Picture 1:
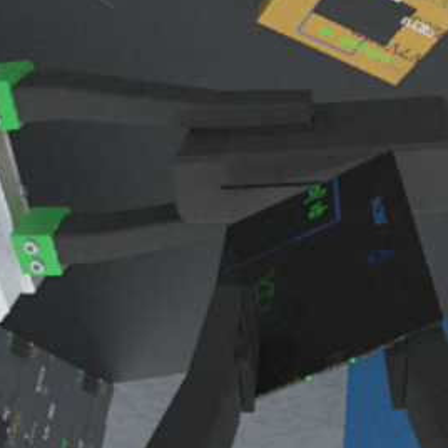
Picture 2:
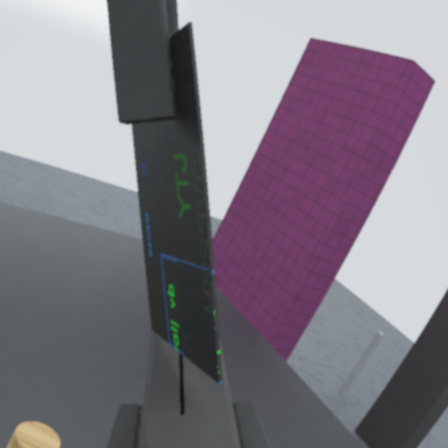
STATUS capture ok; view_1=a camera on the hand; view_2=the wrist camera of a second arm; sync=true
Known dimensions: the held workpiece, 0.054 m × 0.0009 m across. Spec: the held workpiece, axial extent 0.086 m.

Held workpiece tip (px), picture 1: (308, 189)
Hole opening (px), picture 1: (309, 183)
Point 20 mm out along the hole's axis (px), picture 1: (302, 218)
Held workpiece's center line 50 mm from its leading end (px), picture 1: (310, 279)
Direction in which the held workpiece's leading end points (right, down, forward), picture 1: [-0.02, -0.28, 0.96]
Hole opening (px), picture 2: (181, 364)
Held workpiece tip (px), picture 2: (181, 352)
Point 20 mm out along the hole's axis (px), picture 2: (180, 300)
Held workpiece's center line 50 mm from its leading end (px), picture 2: (165, 178)
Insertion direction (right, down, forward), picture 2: [0.03, 0.95, 0.32]
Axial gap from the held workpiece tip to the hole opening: 4 mm
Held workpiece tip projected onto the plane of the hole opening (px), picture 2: (181, 364)
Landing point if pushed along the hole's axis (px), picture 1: (309, 183)
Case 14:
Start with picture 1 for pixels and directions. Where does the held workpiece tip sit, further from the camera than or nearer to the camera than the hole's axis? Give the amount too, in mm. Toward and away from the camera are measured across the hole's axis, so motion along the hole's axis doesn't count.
0 mm
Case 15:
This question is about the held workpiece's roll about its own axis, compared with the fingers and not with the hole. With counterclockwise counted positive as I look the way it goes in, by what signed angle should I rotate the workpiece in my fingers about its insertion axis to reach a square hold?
-26°
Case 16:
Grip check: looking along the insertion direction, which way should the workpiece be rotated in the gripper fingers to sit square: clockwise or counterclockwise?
Clockwise
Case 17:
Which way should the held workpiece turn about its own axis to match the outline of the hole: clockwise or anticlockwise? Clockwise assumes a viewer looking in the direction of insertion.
Clockwise
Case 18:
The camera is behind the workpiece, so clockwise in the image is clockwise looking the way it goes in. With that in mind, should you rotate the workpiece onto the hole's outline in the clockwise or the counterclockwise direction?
Rotate it in the clockwise direction.
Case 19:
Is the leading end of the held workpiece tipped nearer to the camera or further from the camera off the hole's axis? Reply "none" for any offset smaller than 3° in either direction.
Further
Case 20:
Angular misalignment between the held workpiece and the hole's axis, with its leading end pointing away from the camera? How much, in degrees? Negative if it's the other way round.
6
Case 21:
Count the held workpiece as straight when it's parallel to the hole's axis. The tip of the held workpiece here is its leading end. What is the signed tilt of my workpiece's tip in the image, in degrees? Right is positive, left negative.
-5°
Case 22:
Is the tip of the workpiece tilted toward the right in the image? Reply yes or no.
no
